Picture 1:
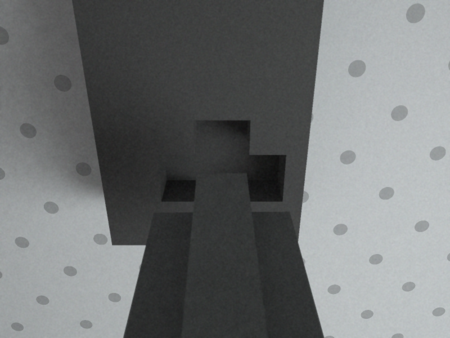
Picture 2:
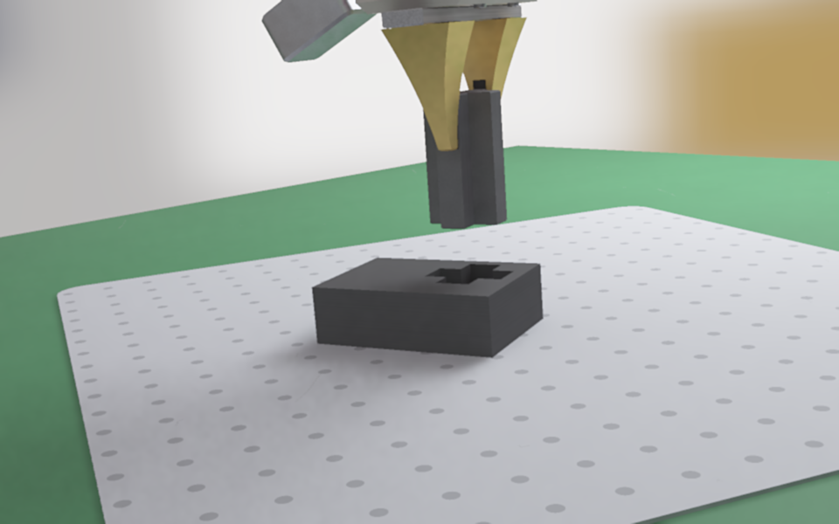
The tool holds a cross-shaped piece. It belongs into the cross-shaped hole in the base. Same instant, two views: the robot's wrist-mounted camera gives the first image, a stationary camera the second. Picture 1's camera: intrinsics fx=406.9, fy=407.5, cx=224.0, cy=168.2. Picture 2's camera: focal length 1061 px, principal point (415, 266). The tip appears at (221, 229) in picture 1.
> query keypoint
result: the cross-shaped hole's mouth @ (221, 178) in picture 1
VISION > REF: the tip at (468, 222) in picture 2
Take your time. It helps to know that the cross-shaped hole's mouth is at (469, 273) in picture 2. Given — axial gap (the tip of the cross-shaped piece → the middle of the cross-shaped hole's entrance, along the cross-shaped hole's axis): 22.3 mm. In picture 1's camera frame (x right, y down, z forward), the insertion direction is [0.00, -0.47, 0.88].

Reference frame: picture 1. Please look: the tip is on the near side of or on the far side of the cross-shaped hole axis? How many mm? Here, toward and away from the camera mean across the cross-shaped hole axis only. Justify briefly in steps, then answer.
Picture 1: tip at (221, 229), cross-shaped hole at (221, 178)
Picture 2: tip at (468, 222), cross-shaped hole at (469, 273)
Let g be the gap along the axis, d the offset away from picture 1's camera, and s the offset to the right in picture 1
s ≈ 0.1 mm
In picture 1 it looks 12.0 mm out along the axis: 0.49 g + 0.87 d = 12.0
In picture 2 it looks 21.7 mm out along the axis: 0.97 g - 0.1 d + 0.21 s = 21.7
Solving: g = 22.5 mm, d = 1.1 mm
=> Far side, 1.1 mm
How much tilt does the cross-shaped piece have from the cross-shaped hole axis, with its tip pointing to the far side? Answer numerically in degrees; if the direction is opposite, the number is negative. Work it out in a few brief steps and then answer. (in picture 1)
Tip at (221, 229)
20 mm back along its center line: (222, 292)
If it were straight, that would be at (221, 292)
The difference has a component of 0.1 px to the far side
At about 3.84 px/mm, that's 0.1 / 3.84 = 0.0 mm
Its back end leans asin(0.0 / 20) = 0° that way
=> 0
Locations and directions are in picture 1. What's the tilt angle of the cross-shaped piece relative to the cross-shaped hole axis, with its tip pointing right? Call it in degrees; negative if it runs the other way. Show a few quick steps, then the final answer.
Tip at (221, 229)
20 mm back along its center line: (222, 292)
If it were straight, that would be at (221, 292)
The difference has a component of 1.4 px right
At about 5.19 px/mm, that's 1.4 / 5.19 = 0.3 mm
Its back end leans asin(0.3 / 20) = 1° that way, so its tip points left
=> -1
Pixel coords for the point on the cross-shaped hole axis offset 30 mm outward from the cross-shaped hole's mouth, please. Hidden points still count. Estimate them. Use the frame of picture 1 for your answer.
(221, 246)
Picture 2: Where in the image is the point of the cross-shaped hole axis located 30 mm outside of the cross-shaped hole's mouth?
(464, 204)
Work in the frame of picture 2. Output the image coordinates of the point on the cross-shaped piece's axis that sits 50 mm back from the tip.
(461, 103)
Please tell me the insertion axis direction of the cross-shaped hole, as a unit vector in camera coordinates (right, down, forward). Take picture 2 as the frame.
[0.07, 0.97, 0.22]
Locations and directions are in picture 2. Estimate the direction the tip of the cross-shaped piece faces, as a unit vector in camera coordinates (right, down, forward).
[0.07, 0.98, 0.21]
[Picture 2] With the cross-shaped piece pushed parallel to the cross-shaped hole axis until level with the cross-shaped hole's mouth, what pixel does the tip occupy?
(471, 273)
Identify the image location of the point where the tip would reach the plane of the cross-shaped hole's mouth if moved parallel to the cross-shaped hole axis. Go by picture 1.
(222, 182)
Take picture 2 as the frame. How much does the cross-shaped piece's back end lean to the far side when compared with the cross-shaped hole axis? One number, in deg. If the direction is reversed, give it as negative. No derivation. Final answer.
1
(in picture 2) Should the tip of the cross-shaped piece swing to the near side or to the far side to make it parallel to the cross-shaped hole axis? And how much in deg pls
Far side, 1 degree
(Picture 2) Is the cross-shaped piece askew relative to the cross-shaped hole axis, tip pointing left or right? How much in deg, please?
0 degrees
